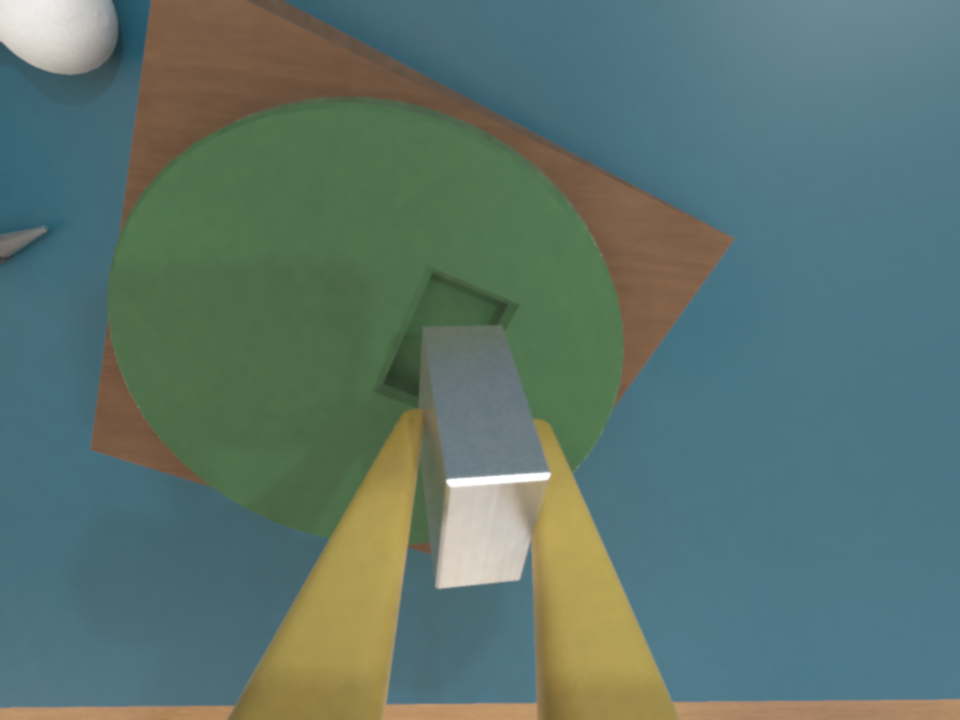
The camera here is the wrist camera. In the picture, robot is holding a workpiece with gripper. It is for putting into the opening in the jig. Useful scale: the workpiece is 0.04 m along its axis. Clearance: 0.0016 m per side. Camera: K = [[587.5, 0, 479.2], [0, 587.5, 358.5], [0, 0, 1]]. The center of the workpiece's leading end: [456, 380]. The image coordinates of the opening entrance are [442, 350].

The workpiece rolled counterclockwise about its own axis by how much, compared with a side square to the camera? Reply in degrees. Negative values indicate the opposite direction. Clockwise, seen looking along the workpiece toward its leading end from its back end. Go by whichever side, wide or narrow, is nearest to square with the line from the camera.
-13

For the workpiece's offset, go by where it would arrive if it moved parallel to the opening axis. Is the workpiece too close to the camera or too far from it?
Too close

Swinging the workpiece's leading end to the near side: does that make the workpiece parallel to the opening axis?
no

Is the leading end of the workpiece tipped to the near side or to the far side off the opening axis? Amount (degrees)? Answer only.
near side, 8°

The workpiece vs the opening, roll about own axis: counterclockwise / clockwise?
counterclockwise

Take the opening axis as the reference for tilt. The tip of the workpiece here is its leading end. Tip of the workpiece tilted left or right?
Left
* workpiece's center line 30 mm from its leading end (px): [479, 490]
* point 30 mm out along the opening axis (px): [433, 425]
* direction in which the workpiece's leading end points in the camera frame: [-0.17, -0.64, 0.75]
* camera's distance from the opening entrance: 14.6 cm
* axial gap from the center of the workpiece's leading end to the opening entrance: 17 mm
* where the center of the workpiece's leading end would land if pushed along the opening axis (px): [459, 342]
